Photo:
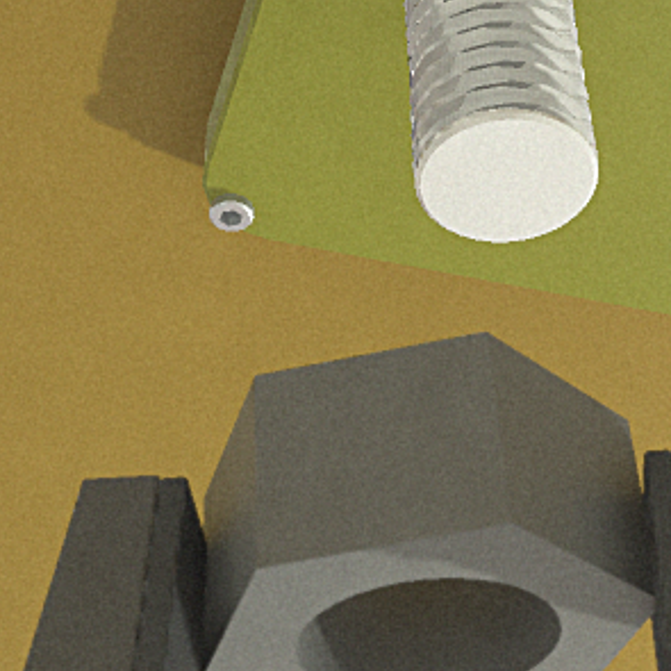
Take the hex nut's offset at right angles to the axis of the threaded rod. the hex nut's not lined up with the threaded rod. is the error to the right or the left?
to the left

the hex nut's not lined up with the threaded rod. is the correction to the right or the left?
to the right

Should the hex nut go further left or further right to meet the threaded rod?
right

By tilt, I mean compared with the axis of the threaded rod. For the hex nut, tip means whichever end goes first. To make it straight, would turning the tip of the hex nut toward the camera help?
No

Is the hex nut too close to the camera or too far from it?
Too close

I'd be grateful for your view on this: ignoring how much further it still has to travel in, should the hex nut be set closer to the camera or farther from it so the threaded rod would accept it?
farther

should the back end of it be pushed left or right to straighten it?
left

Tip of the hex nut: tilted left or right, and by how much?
Left by 2.2°

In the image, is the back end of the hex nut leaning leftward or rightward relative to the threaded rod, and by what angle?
Rightward, 2.2°
